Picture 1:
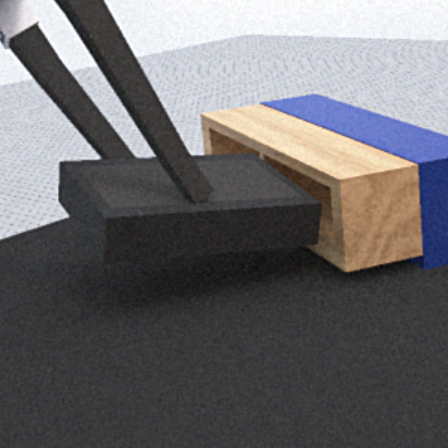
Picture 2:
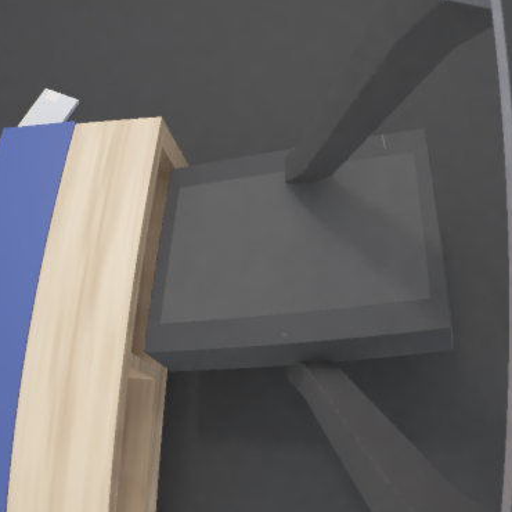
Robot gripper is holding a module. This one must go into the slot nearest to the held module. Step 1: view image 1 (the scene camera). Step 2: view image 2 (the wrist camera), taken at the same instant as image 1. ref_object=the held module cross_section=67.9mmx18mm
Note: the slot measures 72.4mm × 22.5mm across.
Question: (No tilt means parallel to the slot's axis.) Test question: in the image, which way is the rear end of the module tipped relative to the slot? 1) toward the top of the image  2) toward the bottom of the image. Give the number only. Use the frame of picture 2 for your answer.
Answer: 1
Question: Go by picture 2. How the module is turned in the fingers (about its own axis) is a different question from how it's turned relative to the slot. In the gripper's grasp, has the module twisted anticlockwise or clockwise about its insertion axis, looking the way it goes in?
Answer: Clockwise
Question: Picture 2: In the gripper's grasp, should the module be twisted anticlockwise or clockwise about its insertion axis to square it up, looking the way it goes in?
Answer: Anticlockwise
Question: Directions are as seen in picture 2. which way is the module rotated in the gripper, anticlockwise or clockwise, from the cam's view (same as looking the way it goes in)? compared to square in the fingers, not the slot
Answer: clockwise
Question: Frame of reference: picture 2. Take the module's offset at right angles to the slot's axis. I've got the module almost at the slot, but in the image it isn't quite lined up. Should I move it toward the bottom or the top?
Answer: top
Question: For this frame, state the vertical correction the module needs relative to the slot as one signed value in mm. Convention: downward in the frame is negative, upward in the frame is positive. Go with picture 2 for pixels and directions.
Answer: +4 mm
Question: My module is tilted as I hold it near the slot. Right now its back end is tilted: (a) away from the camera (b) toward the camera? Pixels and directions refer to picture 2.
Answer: b
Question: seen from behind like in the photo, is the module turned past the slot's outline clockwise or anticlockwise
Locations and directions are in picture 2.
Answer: clockwise
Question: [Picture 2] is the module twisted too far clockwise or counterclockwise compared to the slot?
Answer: clockwise
